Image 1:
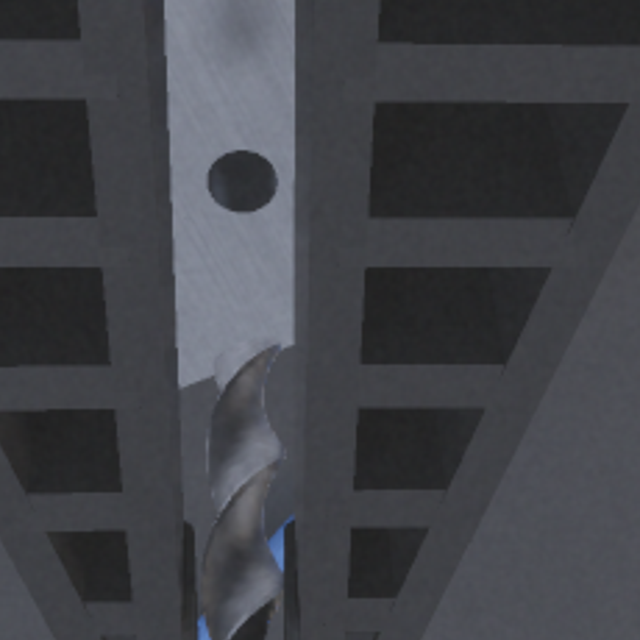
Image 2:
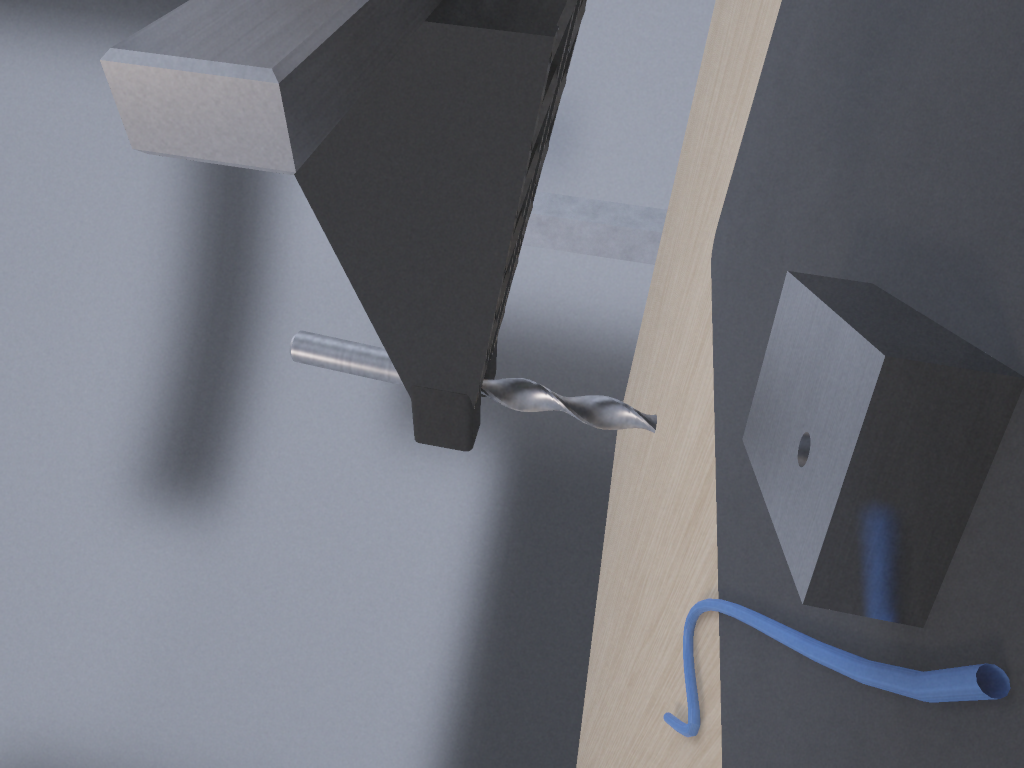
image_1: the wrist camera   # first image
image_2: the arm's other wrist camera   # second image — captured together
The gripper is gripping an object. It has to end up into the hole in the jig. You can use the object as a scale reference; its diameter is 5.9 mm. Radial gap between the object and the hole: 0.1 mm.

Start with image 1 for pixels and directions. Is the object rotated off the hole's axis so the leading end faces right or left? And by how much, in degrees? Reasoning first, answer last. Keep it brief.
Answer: Leading end at (247, 356)
30 mm back along its center line: (243, 606)
If it were straight, that would be at (253, 619)
The difference has a component of 9.6 px left
At about 14.87 px/mm, that's 9.6 / 14.87 = 0.6 mm
Its tail end leans asin(0.6 / 30) = 1° that way, so its leading end points right
=> Right, 1°

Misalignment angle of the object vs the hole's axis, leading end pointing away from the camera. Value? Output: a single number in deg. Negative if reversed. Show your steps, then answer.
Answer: If it were straight, the object would be seen about 36° from end-on
It's seen about 34° from end-on
Its tail end leans 36 - 34 = 2° toward the camera, so its leading end points away from the camera
=> 2
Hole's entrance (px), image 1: (242, 182)
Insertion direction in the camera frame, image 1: [-0.07, -0.72, 0.69]
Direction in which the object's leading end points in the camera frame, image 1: [-0.05, -0.69, 0.72]
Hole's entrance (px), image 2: (803, 449)
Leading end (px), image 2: (655, 423)
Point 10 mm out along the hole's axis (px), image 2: (745, 439)
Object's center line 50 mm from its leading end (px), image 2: (383, 364)
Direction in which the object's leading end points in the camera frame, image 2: [0.97, 0.21, -0.09]
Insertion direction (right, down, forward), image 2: [0.98, 0.17, -0.10]
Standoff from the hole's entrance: 25.6 mm
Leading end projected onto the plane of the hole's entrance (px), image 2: (803, 449)
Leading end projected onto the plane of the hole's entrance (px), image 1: (242, 182)
